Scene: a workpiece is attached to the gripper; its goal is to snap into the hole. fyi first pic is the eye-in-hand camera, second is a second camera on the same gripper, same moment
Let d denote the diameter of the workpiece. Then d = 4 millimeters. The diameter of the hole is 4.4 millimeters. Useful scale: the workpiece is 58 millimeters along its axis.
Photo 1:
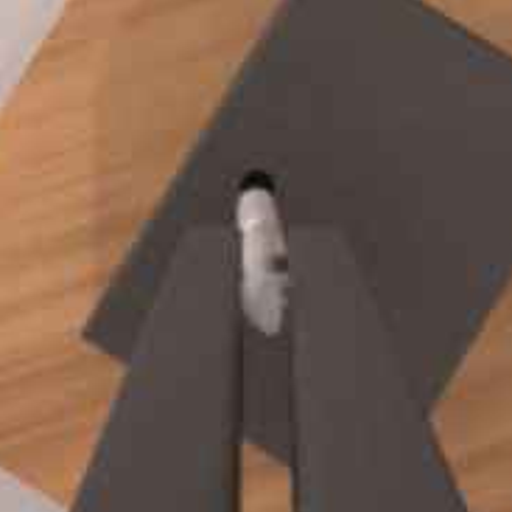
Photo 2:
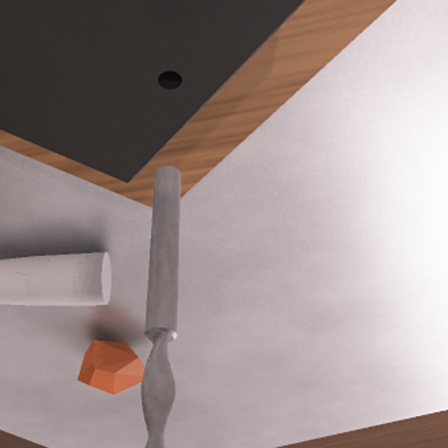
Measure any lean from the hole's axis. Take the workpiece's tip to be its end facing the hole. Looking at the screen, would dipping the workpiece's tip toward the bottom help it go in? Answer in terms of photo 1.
No

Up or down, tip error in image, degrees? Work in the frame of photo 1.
Down 2°

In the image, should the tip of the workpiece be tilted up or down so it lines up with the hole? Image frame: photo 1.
up

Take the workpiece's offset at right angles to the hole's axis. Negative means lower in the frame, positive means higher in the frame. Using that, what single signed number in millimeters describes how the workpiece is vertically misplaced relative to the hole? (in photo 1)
+0.7 mm
